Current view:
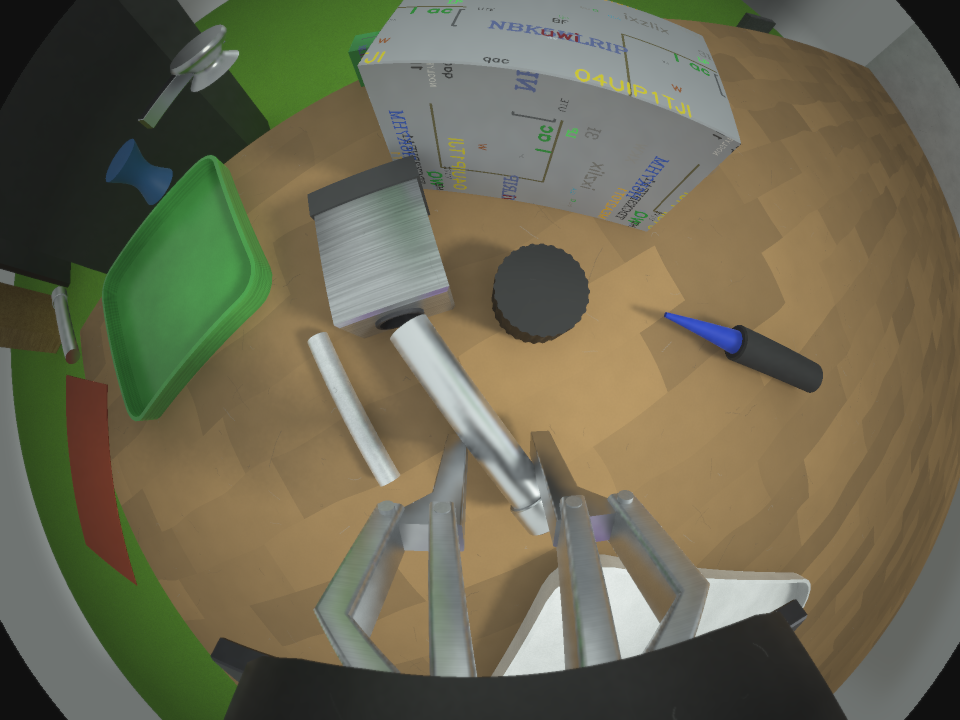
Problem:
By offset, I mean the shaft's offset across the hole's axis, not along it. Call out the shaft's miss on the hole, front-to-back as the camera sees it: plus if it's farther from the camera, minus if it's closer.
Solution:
-3.0 mm
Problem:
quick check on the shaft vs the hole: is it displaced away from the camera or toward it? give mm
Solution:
toward the camera, 3.0 mm
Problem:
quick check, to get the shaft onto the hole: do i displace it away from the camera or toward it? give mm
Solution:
away from the camera, 3.0 mm
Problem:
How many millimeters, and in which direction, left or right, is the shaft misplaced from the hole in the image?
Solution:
2.1 mm, right
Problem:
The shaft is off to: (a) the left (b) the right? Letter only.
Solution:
b
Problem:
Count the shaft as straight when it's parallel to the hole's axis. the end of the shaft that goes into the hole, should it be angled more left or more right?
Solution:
right
